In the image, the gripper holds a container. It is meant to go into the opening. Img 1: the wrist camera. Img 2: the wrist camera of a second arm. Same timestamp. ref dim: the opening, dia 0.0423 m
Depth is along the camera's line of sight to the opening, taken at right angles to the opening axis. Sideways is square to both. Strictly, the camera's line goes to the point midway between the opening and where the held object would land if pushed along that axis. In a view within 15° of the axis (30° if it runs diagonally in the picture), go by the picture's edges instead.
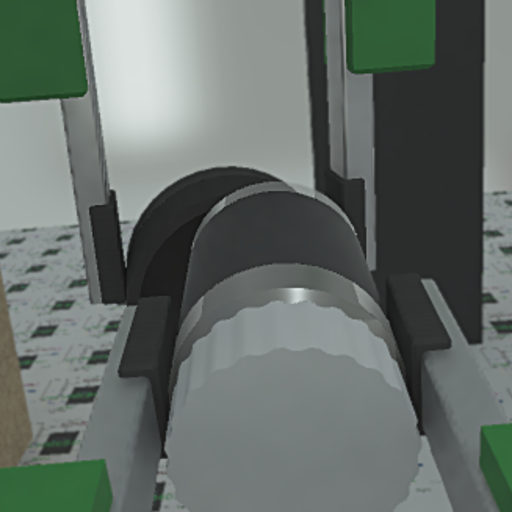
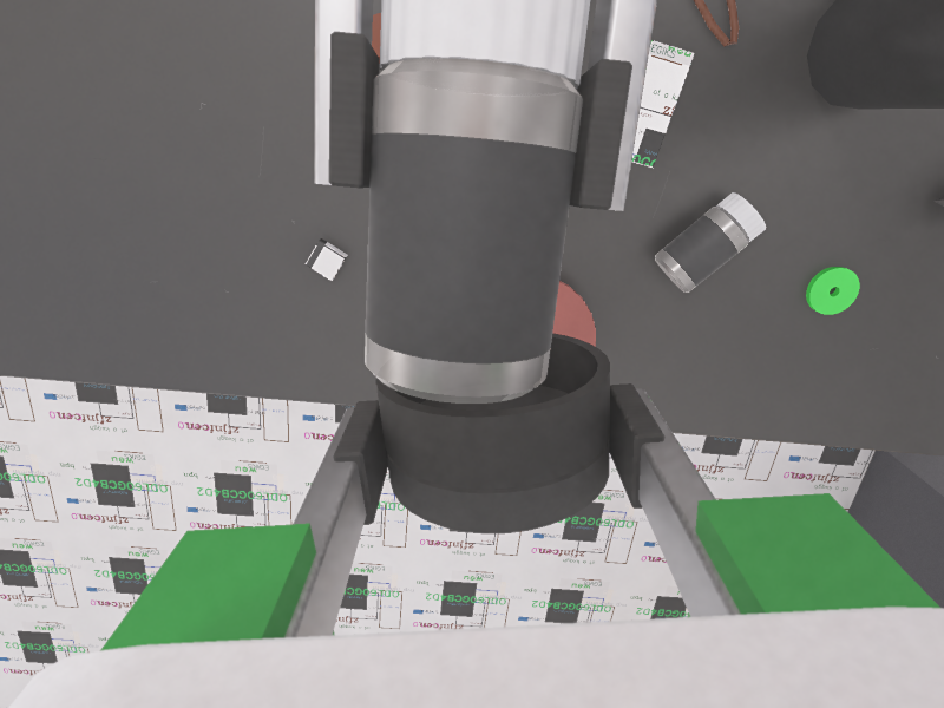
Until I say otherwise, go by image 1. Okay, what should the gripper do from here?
Swing the container's back end 10° right, pivoting on its leading end. Move the container 1.0 cm left and 0.7 cm away from the camera. Then guide it straight in.
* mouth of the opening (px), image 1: [242, 302]
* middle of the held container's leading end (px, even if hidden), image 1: [275, 258]
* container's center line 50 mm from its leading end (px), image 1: [288, 402]
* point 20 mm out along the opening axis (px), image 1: [259, 345]
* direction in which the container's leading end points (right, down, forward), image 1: [-0.02, -0.40, 0.92]
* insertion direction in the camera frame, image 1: [-0.18, -0.33, 0.93]
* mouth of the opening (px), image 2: [491, 365]
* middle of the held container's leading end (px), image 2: [455, 373]
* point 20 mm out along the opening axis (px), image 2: [485, 268]
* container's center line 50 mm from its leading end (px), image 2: [479, 80]
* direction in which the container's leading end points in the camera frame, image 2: [-0.09, 0.95, 0.29]
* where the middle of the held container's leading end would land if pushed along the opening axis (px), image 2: [456, 386]
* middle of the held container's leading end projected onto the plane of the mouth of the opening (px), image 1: [272, 254]
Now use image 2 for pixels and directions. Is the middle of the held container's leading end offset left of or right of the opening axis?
left
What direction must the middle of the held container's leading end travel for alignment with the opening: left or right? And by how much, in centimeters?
right, 0.7 cm
